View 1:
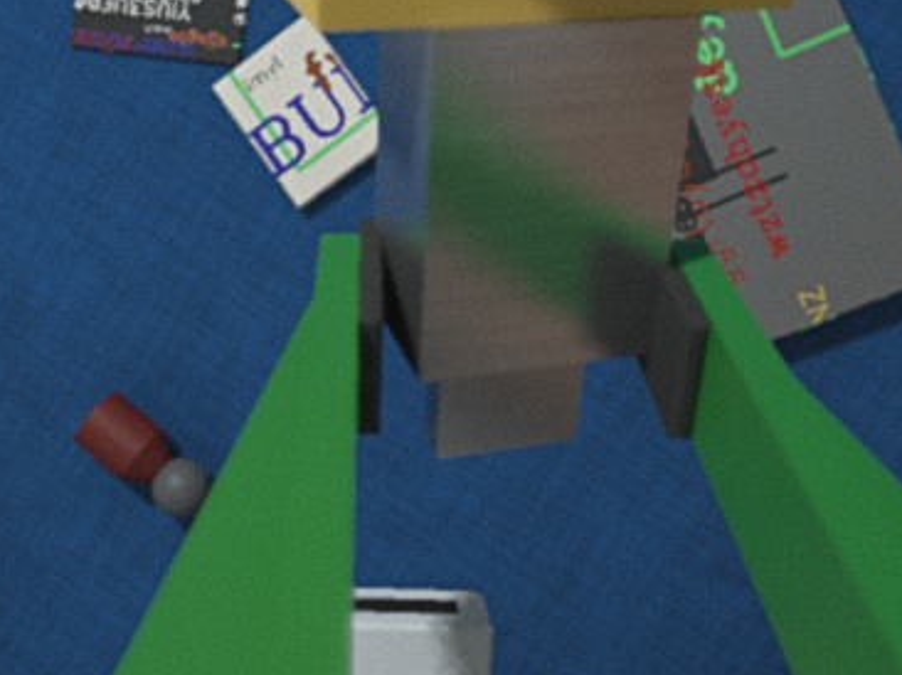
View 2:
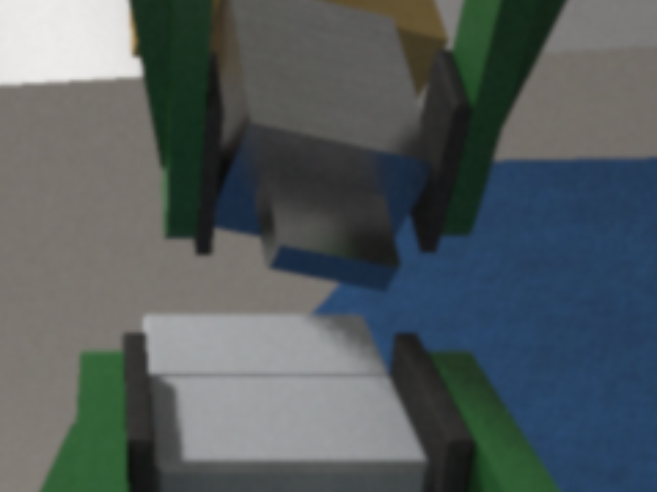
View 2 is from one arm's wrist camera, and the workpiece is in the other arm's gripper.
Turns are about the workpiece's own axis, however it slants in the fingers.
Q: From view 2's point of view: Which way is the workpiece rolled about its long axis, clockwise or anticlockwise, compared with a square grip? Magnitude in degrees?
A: 15.0° clockwise

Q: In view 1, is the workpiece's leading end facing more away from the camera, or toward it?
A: away

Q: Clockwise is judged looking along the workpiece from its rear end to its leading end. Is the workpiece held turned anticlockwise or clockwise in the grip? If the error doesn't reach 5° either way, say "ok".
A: anticlockwise

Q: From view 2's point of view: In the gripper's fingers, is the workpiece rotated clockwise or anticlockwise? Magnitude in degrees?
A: 15.0° clockwise

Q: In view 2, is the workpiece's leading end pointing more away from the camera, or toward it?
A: toward

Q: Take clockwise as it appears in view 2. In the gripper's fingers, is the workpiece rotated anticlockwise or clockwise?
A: clockwise
